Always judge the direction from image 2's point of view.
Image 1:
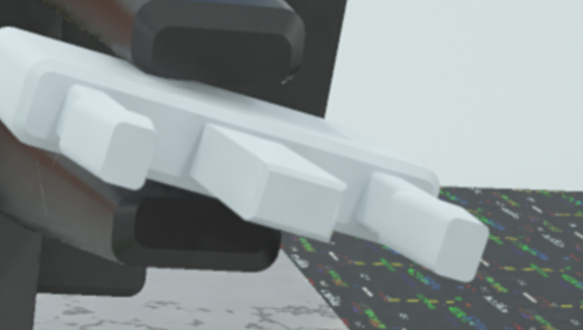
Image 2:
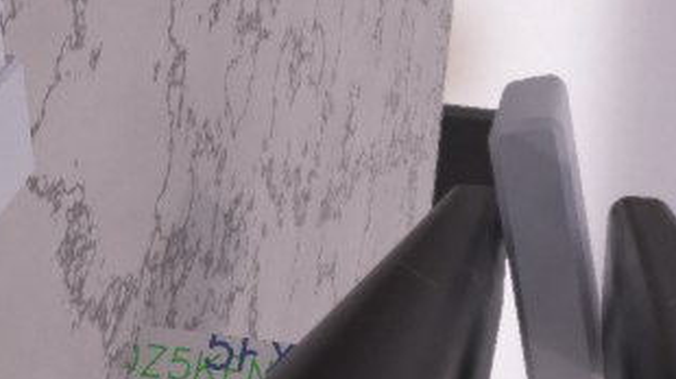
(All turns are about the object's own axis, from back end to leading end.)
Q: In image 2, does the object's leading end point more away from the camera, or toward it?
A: away
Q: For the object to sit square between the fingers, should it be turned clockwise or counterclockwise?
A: clockwise
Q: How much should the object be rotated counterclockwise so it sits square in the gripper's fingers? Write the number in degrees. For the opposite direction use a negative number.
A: -12
